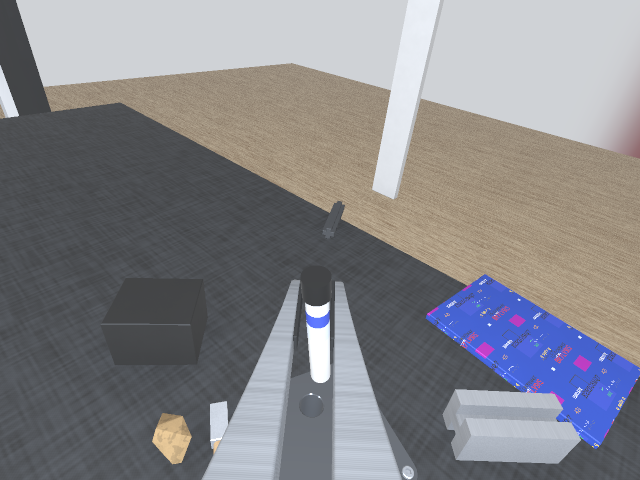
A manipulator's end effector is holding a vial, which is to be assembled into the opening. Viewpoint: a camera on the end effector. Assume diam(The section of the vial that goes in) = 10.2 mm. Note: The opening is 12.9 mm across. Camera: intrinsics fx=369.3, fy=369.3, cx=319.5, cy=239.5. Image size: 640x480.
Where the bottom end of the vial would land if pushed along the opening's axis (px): (317, 397)
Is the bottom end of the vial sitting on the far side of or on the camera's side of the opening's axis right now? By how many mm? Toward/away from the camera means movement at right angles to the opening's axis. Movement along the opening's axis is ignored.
4.8 mm to the far side
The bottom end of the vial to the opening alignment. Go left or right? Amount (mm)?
2.4 mm left
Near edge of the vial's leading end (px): (319, 382)
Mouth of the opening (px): (311, 405)
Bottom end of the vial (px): (320, 374)
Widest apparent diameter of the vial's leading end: 18 px
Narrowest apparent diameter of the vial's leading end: 16 px
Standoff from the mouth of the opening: 21.1 mm
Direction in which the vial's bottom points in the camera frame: [0.03, 0.76, 0.65]
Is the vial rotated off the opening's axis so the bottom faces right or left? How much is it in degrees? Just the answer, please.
6 degrees right
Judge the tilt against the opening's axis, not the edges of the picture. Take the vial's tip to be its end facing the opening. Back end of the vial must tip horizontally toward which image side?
Right
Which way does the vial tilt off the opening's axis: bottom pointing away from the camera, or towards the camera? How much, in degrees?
7 degrees away
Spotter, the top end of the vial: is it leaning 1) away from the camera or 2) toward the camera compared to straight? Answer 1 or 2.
2
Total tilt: 9 degrees
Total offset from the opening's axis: 5.3 mm
